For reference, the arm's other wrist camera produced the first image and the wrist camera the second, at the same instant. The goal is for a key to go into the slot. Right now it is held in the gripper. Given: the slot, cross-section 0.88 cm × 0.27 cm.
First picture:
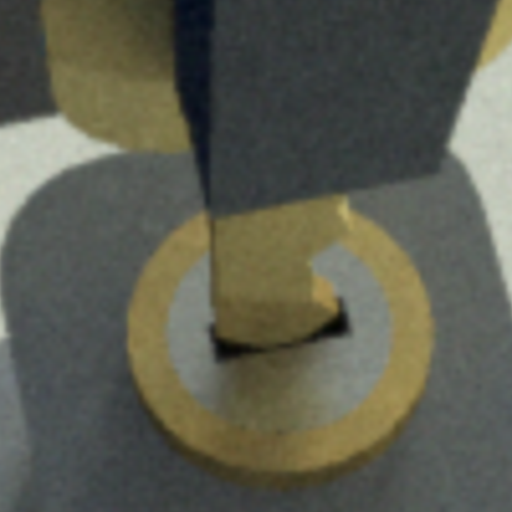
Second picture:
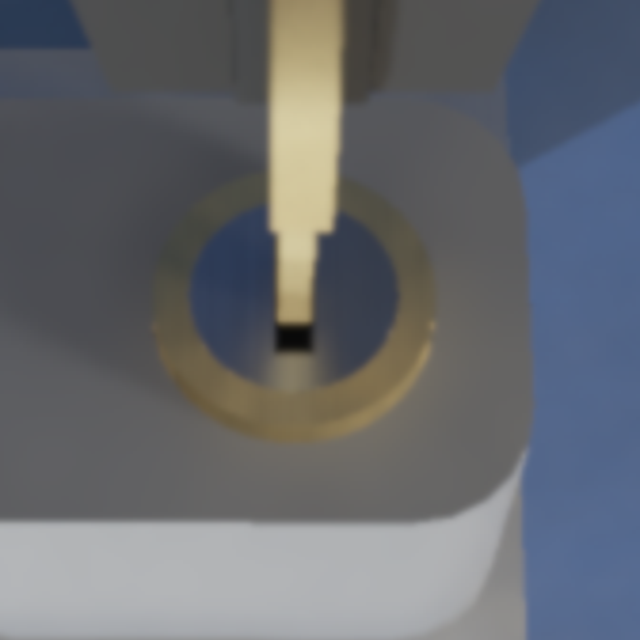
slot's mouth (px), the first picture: [279, 329]
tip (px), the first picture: [278, 328]
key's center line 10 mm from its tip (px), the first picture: [281, 258]
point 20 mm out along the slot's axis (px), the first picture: [284, 178]
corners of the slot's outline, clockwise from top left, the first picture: [206, 324], [343, 297], [352, 334], [215, 362]
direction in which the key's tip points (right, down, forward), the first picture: [0.02, 0.35, 0.94]
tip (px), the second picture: [294, 293]
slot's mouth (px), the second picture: [294, 294]
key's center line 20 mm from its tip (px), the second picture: [298, 153]
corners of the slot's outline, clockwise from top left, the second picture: [274, 236], [313, 236], [314, 354], [274, 354]
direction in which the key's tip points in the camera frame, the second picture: [0.02, 0.35, 0.94]
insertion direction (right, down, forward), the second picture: [0.02, 0.35, 0.94]
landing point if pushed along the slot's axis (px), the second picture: [294, 294]
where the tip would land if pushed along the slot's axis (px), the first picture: [278, 329]
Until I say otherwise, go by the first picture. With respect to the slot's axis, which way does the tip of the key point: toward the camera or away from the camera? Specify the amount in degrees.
0°
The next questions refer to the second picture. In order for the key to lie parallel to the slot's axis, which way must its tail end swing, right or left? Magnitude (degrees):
0°
